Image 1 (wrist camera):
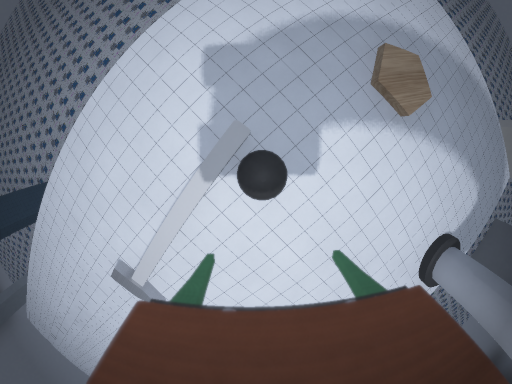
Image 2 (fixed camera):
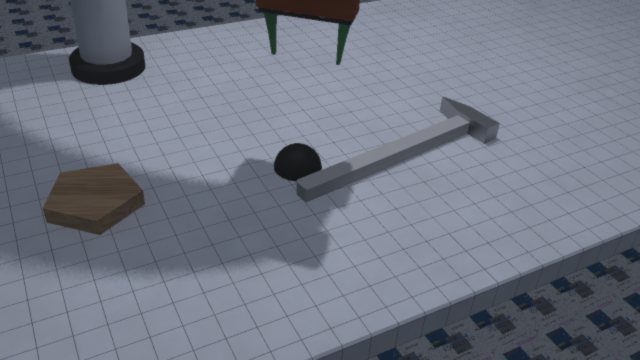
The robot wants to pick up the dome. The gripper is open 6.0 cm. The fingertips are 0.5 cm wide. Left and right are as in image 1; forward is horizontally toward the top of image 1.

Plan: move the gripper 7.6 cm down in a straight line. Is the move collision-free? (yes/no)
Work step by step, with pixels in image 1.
Path of the gripper's tip: (275, 257) to (266, 210)
Height above the table: 10.9 cm to 3.3 cm
Nothing is in the way.
Answer: yes
